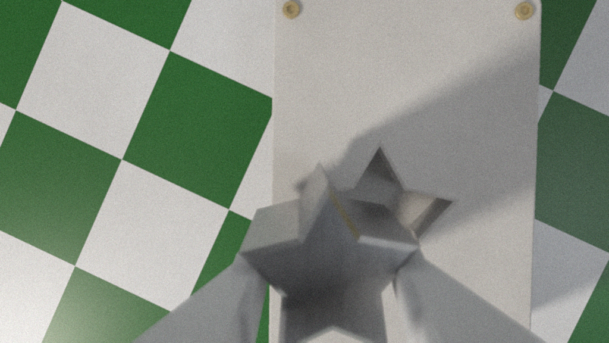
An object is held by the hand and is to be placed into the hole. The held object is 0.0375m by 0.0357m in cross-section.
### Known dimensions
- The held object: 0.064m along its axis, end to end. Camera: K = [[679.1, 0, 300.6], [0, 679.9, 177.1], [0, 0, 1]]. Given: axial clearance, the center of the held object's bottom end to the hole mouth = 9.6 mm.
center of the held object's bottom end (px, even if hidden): (320, 226)
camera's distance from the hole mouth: 21.3 cm
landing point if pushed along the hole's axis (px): (321, 222)
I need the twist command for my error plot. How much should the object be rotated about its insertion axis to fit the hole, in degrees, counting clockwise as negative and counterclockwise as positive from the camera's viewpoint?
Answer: -3°
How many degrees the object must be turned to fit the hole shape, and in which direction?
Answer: 3° clockwise
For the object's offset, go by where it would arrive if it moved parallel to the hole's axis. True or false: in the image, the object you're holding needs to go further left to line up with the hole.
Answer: False
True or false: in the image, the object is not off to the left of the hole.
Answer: False
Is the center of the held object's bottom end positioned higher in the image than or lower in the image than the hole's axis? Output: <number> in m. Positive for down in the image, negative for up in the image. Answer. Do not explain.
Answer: 0.000
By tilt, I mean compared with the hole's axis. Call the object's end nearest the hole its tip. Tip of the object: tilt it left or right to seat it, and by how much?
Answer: Right by 3°
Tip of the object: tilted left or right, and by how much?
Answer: Left by 3°
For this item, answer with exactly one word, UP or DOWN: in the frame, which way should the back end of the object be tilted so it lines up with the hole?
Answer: UP
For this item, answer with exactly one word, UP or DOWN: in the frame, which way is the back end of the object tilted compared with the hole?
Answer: DOWN
